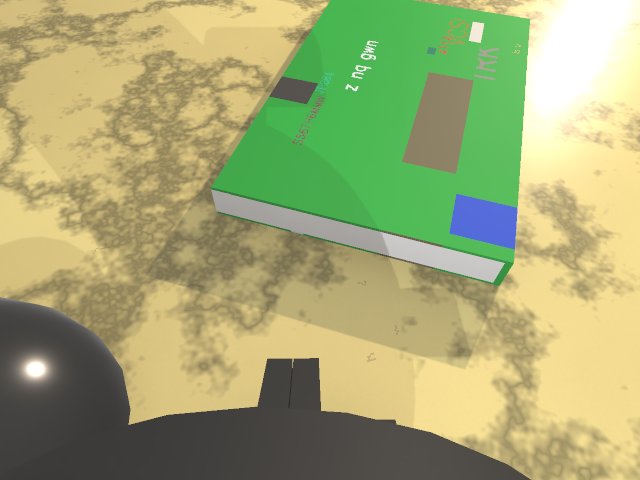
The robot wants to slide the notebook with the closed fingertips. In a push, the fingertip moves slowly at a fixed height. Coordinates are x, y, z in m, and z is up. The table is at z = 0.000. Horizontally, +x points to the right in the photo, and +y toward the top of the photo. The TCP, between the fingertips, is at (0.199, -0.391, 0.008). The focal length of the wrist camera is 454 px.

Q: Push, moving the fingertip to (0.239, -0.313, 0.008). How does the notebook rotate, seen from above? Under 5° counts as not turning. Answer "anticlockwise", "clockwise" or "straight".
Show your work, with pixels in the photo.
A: The push goes from (293, 399) to (421, 165).
In the photo, it goes mostly up.
The center of mass is at (398, 100). Projected to the push's height, it's at (399, 96).
The push's line passes right of the center of mass.
Pushing up, right of the center of mass, turns it counterclockwise.
Answer: anticlockwise

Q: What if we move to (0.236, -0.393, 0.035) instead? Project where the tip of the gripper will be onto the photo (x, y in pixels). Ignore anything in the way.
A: (495, 364)

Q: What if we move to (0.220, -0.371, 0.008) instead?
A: (378, 321)
